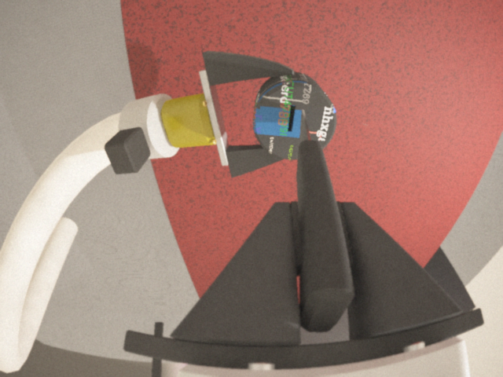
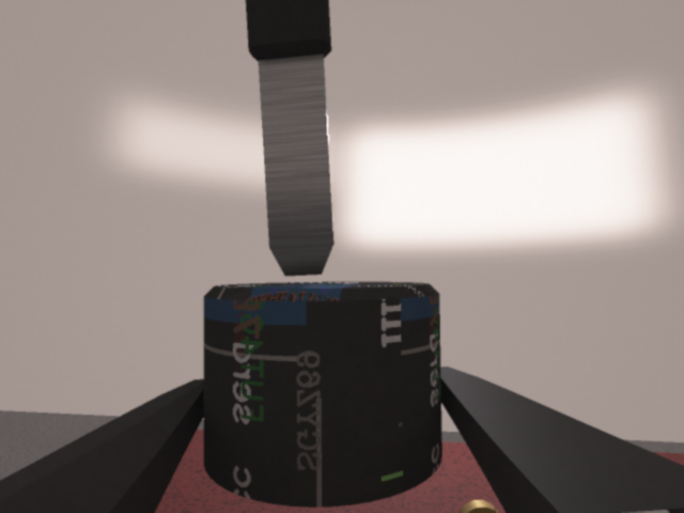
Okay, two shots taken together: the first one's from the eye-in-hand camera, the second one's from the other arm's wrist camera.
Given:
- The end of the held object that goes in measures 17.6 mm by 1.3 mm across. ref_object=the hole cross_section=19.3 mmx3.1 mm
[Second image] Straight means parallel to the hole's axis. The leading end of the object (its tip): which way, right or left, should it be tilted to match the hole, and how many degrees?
Left, 3°
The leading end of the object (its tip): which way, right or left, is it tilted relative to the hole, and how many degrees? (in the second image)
Right, 3°
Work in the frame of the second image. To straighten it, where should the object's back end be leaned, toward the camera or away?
It should be leaned away from the camera.
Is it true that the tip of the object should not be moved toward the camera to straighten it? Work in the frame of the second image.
No
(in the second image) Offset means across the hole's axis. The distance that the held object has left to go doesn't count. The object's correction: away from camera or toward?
Toward the camera.
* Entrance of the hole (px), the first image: (291, 118)
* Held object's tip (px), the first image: (301, 118)
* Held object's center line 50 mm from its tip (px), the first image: (307, 152)
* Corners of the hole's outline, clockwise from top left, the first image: (291, 105), (295, 105), (291, 131), (287, 131)
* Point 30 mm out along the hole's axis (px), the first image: (295, 138)
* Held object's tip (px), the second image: (303, 275)
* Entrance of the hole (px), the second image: (304, 284)
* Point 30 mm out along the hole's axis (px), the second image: (303, 167)
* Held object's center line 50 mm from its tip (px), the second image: (292, 88)
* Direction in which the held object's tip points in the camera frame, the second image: [0.06, 1.00, 0.03]
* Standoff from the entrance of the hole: 2.3 mm
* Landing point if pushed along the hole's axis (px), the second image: (303, 284)
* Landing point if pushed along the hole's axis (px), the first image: (301, 117)
